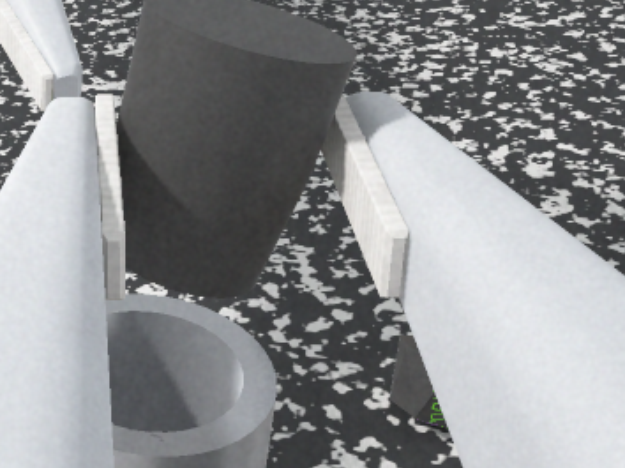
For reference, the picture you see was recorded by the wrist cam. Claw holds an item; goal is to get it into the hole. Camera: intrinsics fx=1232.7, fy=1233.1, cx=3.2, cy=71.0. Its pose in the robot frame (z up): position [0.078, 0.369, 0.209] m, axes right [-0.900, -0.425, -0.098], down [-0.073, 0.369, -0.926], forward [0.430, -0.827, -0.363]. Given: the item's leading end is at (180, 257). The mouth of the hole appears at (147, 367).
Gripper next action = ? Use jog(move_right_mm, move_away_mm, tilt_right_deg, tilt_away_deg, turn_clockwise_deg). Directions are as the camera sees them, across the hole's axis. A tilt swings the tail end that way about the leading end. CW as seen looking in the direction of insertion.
jog(-2.4, -1.9, -10, -8, 0)

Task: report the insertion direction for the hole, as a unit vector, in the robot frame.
[0.13, 0.00, -0.99]

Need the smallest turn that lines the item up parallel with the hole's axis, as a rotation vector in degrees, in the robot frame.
[-10, 8, -1]

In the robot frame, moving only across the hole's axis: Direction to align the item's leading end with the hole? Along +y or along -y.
+y
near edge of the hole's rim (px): (140, 430)
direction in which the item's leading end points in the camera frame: [-0.22, 0.93, 0.31]
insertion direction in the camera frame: [-0.02, 0.91, 0.42]
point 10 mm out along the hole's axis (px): (154, 290)
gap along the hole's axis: 13.2 mm
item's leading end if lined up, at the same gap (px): (156, 264)
